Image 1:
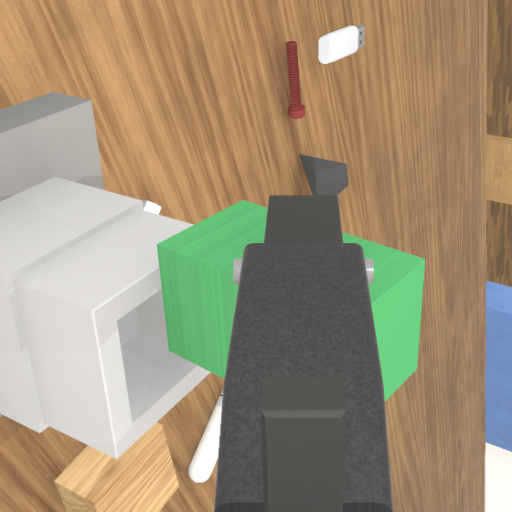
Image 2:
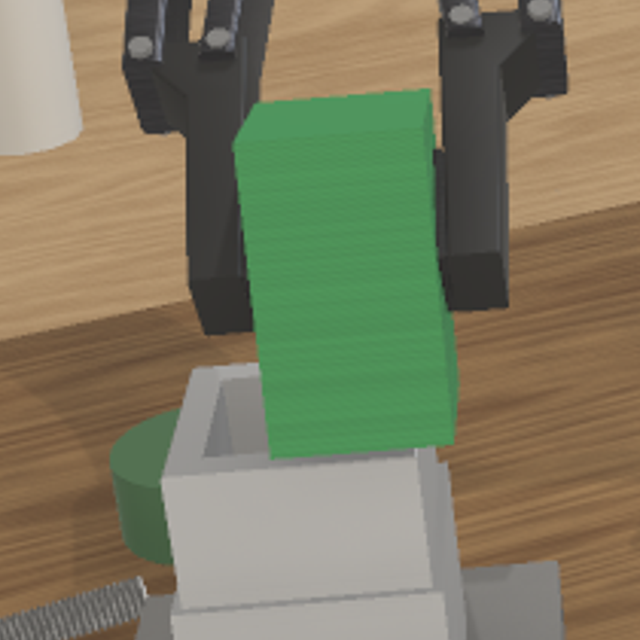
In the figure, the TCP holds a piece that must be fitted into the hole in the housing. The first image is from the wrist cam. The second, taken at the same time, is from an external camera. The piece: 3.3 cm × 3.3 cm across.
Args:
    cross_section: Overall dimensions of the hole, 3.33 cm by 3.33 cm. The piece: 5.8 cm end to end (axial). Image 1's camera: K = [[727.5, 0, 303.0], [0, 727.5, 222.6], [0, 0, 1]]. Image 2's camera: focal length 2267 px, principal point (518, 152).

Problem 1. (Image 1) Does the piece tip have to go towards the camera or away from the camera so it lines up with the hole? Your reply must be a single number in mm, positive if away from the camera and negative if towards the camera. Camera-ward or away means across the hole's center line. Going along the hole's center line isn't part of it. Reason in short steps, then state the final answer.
Image 1: tip at (206, 273), hole at (166, 340)
Image 2: tip at (368, 420), hole at (298, 409)
Let g be the gap along the axis, d the offset away from image 1's camera, and s the offset downward in image 1
s ≈ -20.9 mm
In image 1 it looks 3.2 mm out along the axis: 0.83 g + 0.56 d + 0.03 s = 3.2
In image 2 it looks -3.9 mm out along the axis: 0.9 g - 0.29 d + 0.33 s = -3.9
Solving: g = 3.7 mm, d = 1.3 mm
Final answer: -1.3
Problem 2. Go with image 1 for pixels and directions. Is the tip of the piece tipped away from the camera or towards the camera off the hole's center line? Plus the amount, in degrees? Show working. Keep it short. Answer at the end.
If it were straight, the piece would be seen about 57° from end-on
It's seen about 51° from end-on
Its tail end leans 57 - 51 = 6° towards the camera, so its tip points away from the camera
Final answer: Away, 6°
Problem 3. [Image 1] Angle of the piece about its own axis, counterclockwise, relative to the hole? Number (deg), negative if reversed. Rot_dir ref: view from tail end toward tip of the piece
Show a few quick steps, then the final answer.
Across its tip, its midline runs from (202, 220) to (210, 322)
Matched to the hole, that would run from (202, 220) to (210, 322)
So it's rolled about 0°
Final answer: 0
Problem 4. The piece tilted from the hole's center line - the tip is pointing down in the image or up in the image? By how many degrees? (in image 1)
Up, 4°
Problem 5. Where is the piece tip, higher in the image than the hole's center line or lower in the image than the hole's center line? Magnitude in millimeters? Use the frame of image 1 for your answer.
Higher, 20.9 mm
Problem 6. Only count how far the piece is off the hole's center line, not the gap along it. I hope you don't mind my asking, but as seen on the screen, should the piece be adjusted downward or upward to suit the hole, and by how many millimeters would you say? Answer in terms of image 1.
Downward, 20.9 mm
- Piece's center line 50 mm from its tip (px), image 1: (356, 335)
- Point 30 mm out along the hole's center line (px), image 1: (257, 375)
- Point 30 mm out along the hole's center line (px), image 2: (278, 267)
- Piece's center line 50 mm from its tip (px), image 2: (340, 160)
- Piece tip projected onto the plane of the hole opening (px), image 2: (370, 438)
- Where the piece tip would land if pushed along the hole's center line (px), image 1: (195, 270)
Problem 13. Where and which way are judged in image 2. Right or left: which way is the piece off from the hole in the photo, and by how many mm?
Right, 12.8 mm
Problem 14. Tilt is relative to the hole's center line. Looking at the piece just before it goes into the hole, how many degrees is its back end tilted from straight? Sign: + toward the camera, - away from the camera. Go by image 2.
-7°
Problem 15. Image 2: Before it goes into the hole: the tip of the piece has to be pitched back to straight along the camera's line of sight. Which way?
Away from the lens
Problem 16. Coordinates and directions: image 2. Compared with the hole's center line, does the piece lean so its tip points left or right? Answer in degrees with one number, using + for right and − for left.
-1
